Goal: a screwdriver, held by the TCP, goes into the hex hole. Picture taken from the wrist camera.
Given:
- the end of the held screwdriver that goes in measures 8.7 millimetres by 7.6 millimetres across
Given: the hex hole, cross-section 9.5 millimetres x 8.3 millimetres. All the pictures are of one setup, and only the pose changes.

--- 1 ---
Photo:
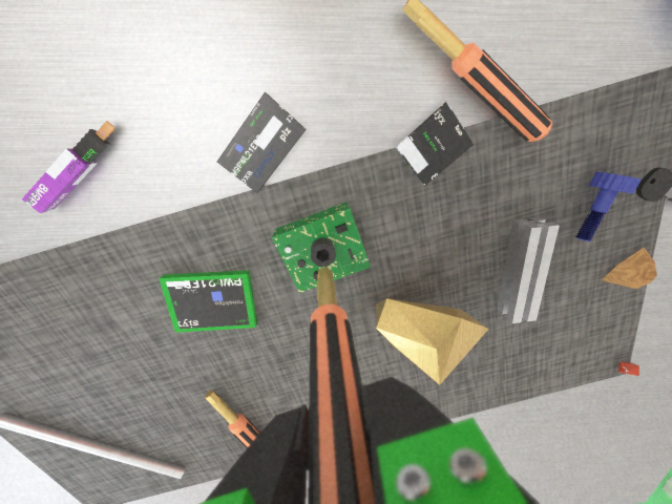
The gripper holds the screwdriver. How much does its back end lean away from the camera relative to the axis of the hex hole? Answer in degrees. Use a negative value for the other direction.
0

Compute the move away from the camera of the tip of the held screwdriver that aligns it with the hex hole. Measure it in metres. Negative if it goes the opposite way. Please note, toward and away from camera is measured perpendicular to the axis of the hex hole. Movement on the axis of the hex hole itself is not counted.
0.0000

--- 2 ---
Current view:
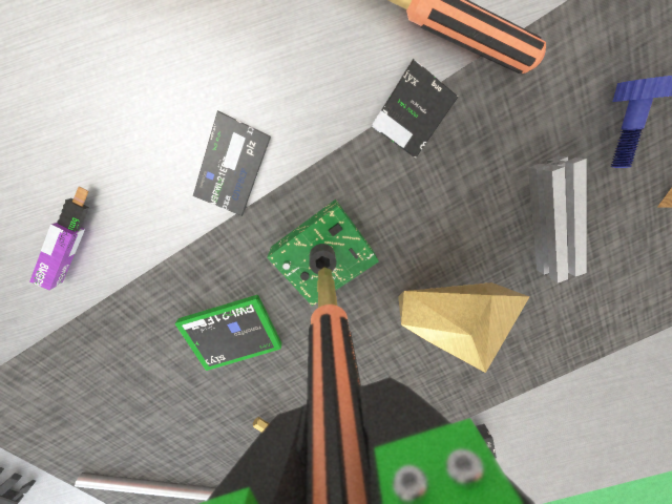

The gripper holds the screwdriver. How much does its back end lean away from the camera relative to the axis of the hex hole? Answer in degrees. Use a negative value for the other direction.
0

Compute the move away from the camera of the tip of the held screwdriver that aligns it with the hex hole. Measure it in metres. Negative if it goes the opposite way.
-0.0015

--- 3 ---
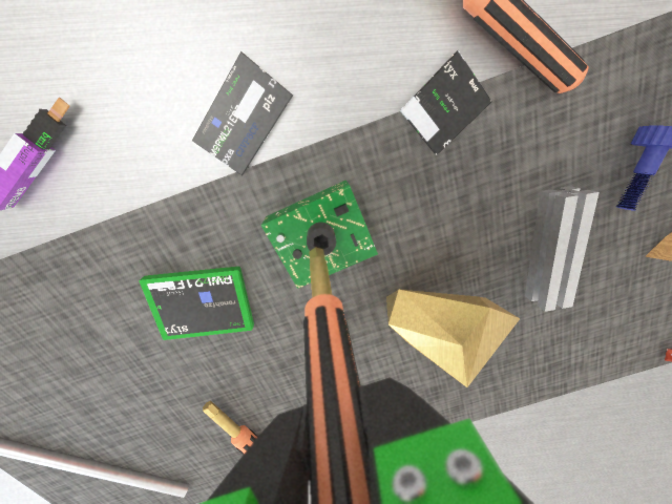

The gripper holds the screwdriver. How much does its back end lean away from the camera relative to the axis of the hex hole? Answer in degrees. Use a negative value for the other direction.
9

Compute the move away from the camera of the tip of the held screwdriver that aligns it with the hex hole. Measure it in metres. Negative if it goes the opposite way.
-0.0043
